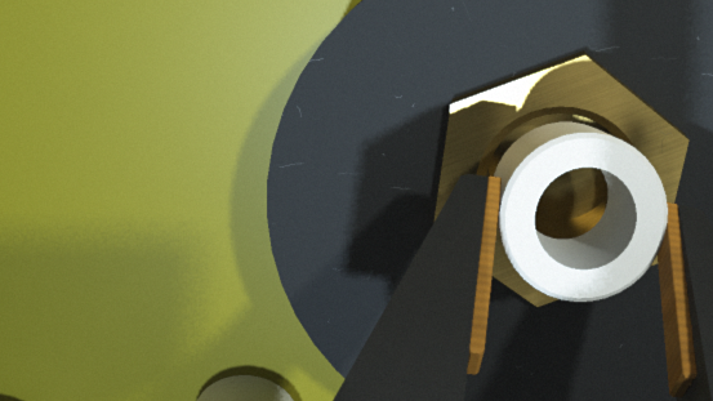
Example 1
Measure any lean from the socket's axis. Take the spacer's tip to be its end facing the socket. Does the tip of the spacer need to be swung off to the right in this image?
Yes.
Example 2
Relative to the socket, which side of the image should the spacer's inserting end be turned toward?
Right
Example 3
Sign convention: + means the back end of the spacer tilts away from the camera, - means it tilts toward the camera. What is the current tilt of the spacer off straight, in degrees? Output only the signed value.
-12
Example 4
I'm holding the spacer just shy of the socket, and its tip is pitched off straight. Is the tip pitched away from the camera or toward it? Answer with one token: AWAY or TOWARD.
AWAY
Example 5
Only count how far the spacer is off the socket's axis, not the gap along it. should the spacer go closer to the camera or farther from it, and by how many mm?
farther from the camera, 1.5 mm
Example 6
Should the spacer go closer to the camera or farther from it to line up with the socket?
Farther
